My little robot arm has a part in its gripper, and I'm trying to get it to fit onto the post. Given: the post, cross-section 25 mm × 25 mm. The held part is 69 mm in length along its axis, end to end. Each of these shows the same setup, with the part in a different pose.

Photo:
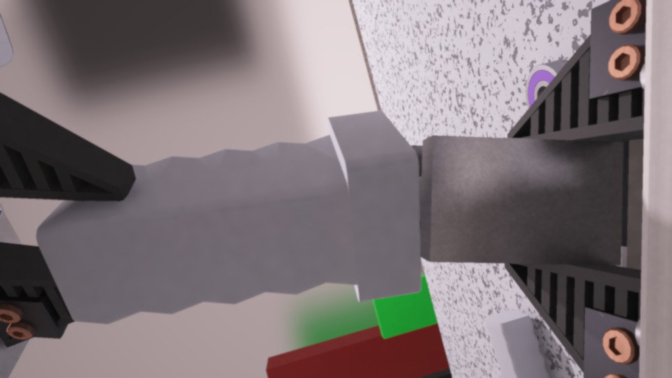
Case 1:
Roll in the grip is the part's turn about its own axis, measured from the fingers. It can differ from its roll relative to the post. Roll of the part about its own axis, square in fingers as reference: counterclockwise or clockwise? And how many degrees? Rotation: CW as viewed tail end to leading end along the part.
Counterclockwise, 18°

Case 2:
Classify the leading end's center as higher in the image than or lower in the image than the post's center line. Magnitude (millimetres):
Higher, 0.5 mm

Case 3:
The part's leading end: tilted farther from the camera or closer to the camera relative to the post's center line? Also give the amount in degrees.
0°

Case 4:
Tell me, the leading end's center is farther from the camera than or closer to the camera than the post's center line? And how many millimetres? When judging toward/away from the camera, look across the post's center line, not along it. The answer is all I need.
Farther, 0.3 mm

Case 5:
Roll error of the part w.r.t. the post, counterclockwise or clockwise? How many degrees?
Clockwise, 26°

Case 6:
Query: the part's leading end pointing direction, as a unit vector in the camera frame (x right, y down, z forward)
[0.99, -0.14, 0.06]

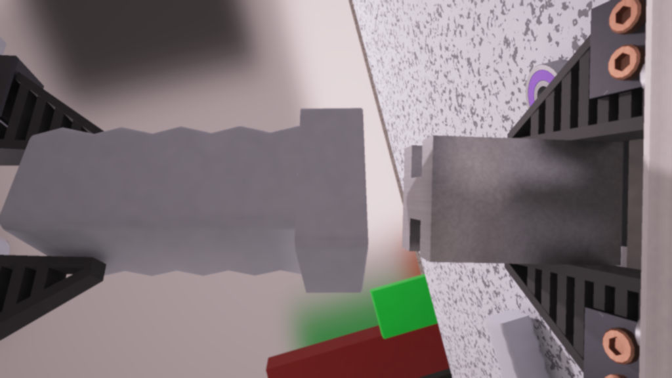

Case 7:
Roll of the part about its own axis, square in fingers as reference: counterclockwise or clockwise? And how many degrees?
Counterclockwise, 7°

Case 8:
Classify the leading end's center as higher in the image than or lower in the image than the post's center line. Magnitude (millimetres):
Lower, 1.9 mm

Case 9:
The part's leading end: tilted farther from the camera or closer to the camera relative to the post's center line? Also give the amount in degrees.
Closer, 5°

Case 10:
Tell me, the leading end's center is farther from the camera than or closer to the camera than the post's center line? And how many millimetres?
Farther, 0.6 mm

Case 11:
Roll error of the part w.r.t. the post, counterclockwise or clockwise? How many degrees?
Counterclockwise, 28°

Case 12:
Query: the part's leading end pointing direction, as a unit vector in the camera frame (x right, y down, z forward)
[1.00, -0.01, -0.02]

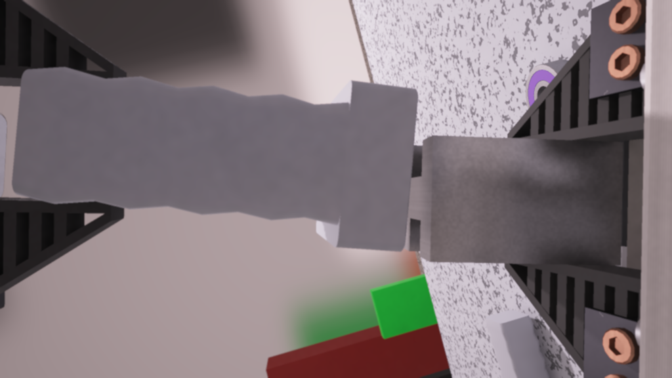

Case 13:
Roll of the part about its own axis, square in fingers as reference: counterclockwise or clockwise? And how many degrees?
Counterclockwise, 1°

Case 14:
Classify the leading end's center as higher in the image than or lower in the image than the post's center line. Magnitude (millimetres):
Higher, 5.6 mm

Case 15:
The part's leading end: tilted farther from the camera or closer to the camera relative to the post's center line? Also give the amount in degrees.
Farther, 6°

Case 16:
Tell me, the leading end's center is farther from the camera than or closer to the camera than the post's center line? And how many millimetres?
Farther, 0.8 mm

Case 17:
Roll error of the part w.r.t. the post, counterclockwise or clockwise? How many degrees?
Clockwise, 1°

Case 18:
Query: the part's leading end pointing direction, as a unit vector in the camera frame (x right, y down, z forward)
[0.98, 0.09, 0.16]

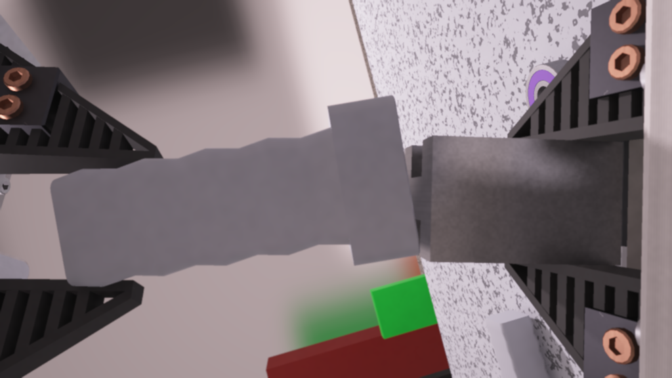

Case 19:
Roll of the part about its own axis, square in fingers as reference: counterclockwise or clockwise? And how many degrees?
Clockwise, 25°

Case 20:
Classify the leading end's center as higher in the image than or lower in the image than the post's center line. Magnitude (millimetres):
Higher, 4.9 mm

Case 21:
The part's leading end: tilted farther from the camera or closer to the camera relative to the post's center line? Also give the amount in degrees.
Closer, 4°

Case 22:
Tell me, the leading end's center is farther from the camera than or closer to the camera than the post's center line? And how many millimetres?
Farther, 1.6 mm

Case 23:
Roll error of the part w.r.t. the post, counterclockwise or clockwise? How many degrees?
Clockwise, 1°

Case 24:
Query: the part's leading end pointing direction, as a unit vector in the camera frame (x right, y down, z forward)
[0.99, -0.17, -0.01]

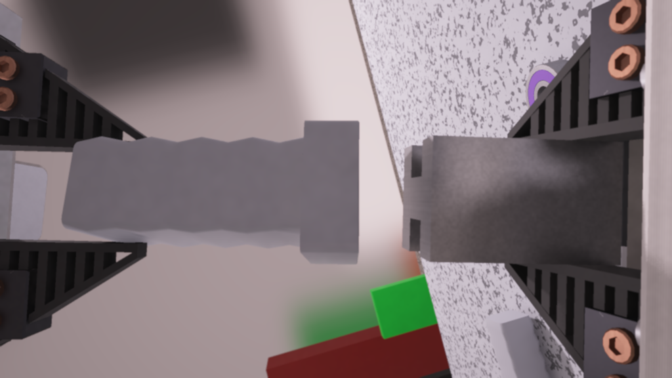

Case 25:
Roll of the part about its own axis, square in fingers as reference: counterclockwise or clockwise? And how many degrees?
Counterclockwise, 11°

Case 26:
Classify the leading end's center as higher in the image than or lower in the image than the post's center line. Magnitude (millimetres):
Lower, 0.5 mm

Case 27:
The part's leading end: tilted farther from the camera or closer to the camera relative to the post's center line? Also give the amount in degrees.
Closer, 6°

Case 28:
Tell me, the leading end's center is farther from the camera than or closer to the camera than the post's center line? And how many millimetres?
Farther, 17.7 mm

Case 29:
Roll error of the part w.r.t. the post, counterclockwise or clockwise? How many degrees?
Counterclockwise, 14°

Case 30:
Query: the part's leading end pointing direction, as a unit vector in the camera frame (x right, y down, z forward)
[1.00, 0.01, -0.04]

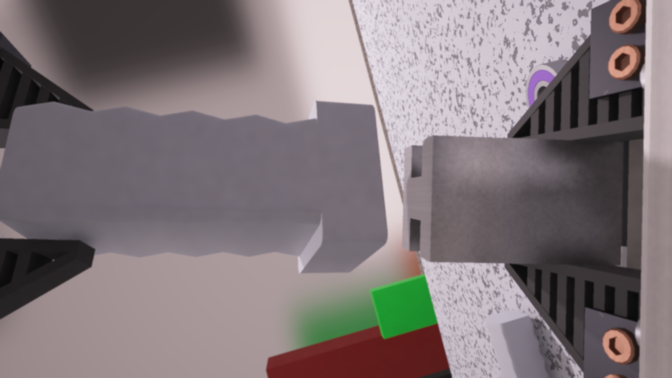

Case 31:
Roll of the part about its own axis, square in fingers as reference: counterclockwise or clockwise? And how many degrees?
0°

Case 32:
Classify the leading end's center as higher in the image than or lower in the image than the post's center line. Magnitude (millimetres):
Higher, 0.5 mm

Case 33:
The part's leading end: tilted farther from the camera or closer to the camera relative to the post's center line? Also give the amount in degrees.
Farther, 9°

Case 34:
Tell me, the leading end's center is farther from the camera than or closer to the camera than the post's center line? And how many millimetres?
Farther, 7.1 mm

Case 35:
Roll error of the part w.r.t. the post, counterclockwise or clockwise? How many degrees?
Counterclockwise, 21°

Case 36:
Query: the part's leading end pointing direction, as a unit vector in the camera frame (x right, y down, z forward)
[0.98, 0.03, 0.22]

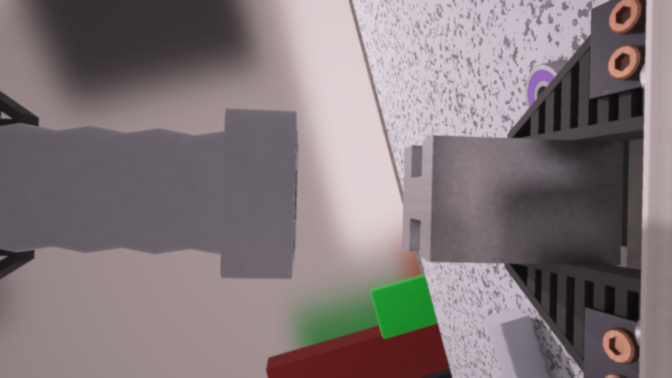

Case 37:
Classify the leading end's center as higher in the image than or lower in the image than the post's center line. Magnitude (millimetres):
0.0 mm

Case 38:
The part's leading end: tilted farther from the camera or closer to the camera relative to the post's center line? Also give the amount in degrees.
0°

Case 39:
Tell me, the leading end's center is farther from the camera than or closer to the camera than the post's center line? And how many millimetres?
0.0 mm

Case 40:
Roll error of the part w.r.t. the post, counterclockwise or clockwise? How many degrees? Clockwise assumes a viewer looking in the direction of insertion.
0°

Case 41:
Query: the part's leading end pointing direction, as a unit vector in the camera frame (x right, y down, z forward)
[1.00, 0.03, 0.06]

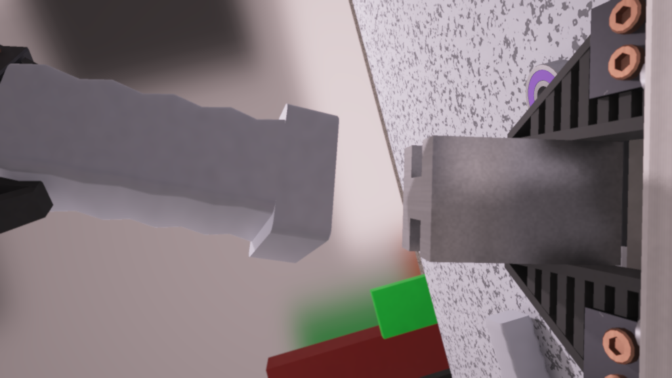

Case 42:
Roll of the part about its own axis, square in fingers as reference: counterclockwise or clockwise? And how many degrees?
Clockwise, 28°

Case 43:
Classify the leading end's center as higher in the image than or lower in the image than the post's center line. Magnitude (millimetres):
Higher, 0.3 mm

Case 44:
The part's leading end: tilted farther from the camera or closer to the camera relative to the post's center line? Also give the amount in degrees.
Farther, 13°

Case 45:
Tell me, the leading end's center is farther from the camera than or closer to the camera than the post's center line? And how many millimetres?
Farther, 18.6 mm

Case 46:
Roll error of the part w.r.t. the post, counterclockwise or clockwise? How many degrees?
Counterclockwise, 20°

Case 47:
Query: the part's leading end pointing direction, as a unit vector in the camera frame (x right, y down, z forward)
[0.94, 0.18, 0.28]
